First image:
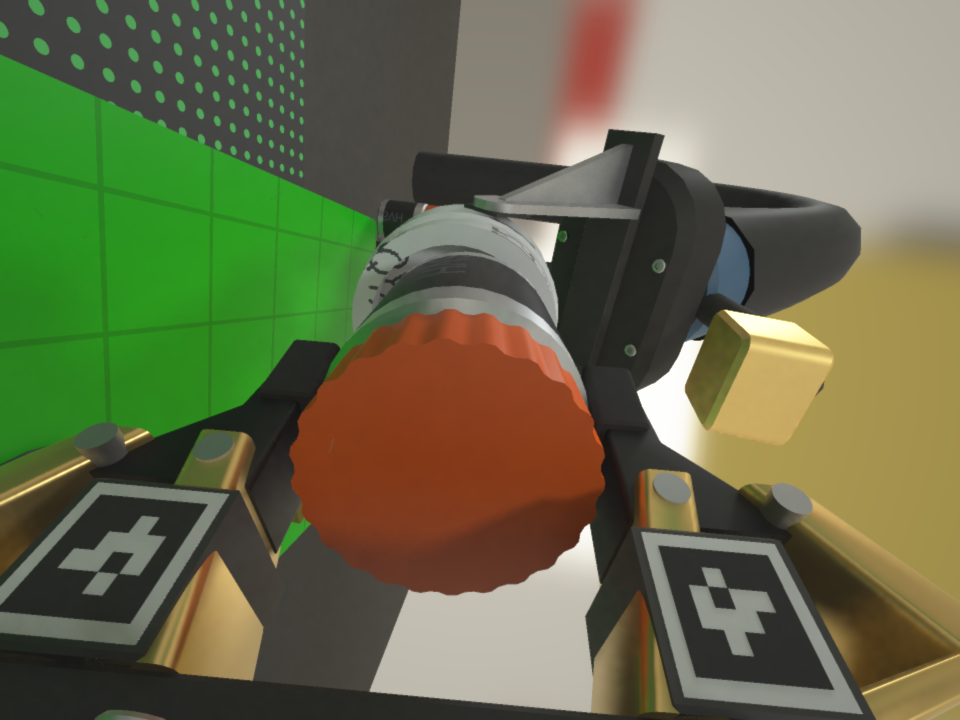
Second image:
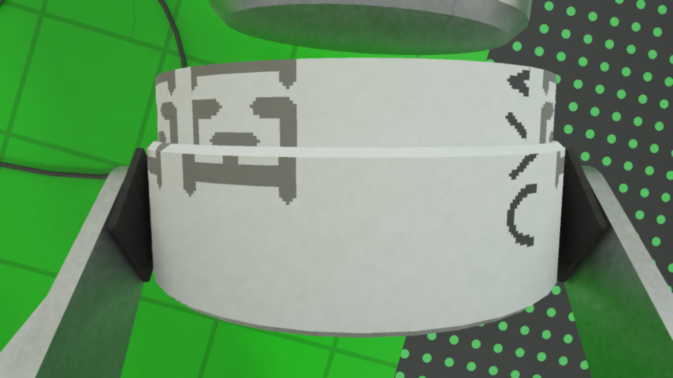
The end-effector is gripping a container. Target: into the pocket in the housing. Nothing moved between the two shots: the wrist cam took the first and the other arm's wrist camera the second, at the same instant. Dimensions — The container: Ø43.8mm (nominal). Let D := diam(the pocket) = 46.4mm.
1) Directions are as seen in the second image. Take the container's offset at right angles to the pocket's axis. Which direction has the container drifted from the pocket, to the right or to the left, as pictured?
It has drifted to the right.

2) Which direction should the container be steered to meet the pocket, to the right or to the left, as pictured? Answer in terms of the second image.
It should be steered to the left.

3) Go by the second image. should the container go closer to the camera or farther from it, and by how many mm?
farther from the camera, 3.4 mm

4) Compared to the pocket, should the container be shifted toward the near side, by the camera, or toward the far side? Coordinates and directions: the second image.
Toward the far side, 3.4 mm.

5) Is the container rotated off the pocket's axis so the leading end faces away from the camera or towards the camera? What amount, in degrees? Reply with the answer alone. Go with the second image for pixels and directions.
away, 2°

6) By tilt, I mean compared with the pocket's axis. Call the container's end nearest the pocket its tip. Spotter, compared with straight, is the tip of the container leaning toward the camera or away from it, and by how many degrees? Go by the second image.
Away from the camera, 2°

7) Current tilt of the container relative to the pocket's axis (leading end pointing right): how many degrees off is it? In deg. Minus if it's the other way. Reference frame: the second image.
-4
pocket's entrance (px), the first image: (453, 329)
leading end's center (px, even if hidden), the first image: (464, 335)
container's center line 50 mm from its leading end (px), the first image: (452, 444)
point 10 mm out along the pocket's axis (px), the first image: (449, 344)
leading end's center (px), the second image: (365, 36)
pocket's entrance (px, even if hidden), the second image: (353, 84)
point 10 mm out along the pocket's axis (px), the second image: (353, 17)
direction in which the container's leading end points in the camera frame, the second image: [-0.07, 0.98, 0.16]
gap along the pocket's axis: 6.6 mm
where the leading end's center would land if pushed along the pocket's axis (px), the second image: (364, 82)
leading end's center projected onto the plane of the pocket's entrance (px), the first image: (466, 326)

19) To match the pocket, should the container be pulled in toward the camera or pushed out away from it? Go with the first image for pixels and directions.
Pushed out

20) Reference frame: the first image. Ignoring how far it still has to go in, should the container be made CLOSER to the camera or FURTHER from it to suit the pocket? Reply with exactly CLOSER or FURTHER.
FURTHER

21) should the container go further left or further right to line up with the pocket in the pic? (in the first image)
further left
